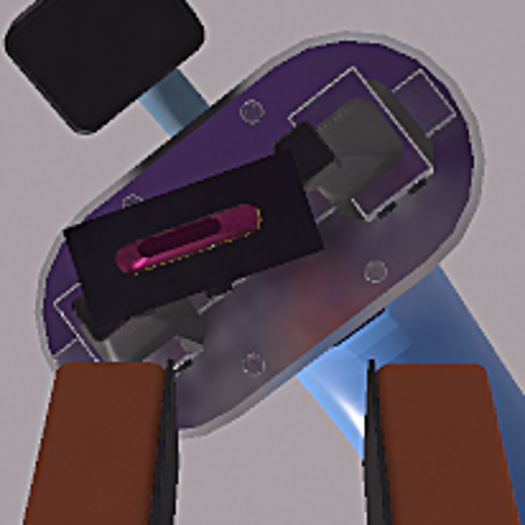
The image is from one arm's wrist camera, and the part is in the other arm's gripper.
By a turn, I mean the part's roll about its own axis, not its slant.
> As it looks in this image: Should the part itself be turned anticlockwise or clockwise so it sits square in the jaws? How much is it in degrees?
Anticlockwise, 18.6°
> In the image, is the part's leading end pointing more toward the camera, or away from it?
Toward
